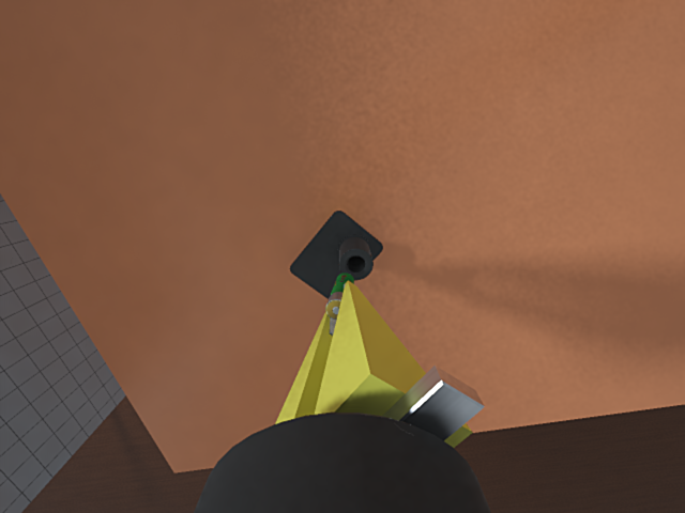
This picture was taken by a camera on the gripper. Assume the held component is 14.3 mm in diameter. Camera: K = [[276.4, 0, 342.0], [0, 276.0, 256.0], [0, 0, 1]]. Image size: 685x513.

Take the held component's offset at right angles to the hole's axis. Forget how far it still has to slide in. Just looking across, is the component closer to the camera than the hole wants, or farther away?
farther away
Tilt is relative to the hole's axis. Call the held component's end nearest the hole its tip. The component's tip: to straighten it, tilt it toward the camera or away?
Toward, by 5°.
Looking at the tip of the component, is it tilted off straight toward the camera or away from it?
Away
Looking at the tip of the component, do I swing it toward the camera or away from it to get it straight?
Toward
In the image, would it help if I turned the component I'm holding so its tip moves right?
No
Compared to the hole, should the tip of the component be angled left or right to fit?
Left.
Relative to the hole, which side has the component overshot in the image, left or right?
Left
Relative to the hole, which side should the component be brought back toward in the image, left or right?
Right
